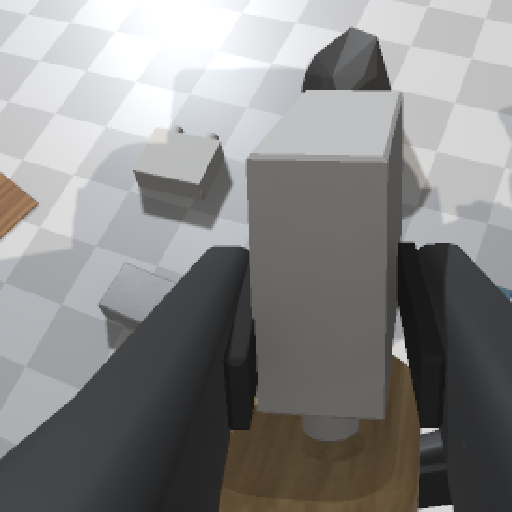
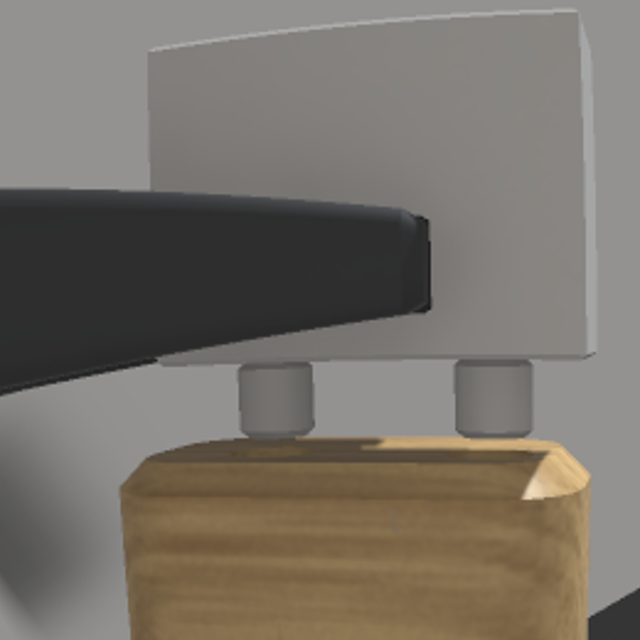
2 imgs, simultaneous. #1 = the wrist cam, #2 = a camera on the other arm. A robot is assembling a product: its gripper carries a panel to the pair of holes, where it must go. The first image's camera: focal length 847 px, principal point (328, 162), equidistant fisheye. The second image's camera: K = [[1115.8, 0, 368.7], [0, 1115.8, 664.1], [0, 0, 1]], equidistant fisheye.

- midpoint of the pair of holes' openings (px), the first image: (342, 400)
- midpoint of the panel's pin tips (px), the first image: (339, 389)
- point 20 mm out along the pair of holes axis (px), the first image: (340, 237)
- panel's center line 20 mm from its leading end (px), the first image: (338, 224)
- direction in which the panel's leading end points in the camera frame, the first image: [0.01, 0.97, 0.25]
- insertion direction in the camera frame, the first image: [0.01, 0.97, 0.25]
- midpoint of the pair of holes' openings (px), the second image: (377, 452)
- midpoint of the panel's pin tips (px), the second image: (383, 435)
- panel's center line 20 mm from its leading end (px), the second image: (376, 182)
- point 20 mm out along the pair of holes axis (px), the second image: (371, 198)
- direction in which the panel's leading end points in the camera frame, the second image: [0.03, 0.95, 0.30]
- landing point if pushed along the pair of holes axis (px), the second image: (383, 451)
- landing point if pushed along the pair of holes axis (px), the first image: (339, 398)
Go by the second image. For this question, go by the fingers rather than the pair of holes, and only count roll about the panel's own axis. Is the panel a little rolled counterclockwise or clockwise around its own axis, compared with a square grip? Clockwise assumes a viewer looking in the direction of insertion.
clockwise
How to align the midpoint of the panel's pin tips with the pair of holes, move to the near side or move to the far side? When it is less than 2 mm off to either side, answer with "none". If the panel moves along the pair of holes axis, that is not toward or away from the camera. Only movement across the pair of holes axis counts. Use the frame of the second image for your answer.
none
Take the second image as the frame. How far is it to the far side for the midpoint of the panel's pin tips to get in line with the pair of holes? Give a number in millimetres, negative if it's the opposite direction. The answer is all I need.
-0.2
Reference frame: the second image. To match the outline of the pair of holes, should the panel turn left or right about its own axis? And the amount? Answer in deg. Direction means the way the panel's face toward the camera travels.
0.0°
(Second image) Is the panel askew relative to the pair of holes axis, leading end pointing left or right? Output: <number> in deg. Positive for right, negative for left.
0.1
